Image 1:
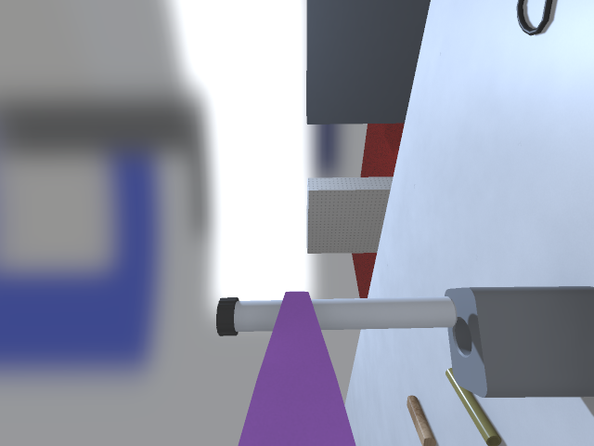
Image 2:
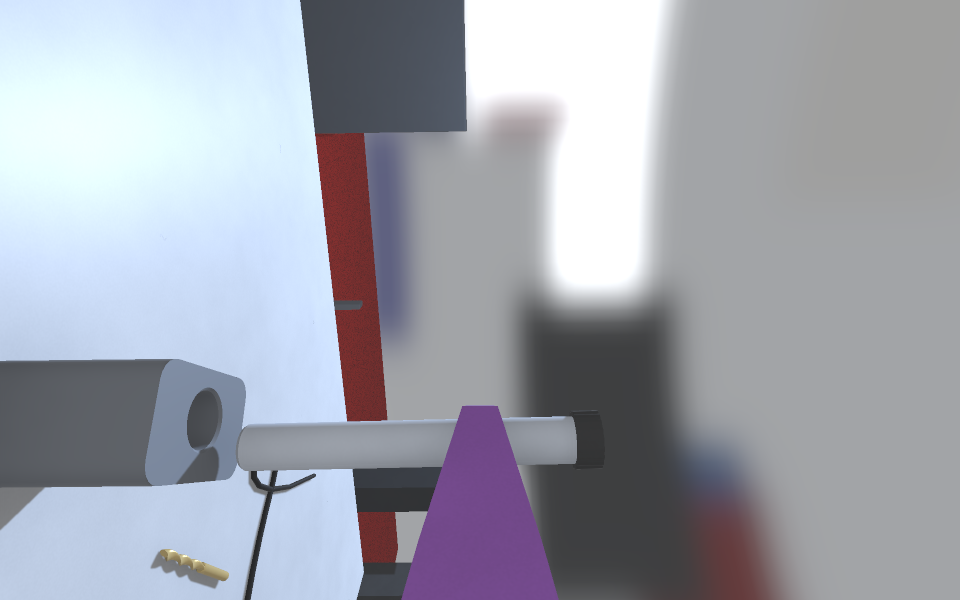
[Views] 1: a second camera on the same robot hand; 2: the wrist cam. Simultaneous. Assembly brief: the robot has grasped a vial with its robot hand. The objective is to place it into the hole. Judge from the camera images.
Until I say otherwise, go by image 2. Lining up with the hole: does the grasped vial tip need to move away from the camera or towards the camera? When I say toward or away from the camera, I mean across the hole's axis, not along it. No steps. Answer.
Towards
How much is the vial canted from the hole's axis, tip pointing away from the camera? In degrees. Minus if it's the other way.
1
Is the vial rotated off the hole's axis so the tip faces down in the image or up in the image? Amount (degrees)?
Down, 1°
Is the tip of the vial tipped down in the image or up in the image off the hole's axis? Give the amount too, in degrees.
Down, 1°
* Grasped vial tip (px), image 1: [450, 311]
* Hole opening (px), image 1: [461, 336]
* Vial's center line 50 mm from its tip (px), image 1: [340, 314]
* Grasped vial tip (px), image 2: [245, 447]
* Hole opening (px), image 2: [205, 420]
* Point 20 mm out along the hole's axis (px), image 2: [276, 419]
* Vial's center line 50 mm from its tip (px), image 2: [413, 443]
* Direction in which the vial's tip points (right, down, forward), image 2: [-1.00, 0.03, 0.01]
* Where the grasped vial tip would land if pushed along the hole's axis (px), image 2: [222, 447]
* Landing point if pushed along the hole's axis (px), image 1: [466, 311]
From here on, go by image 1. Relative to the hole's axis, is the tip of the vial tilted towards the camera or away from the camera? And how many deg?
Towards, 1°
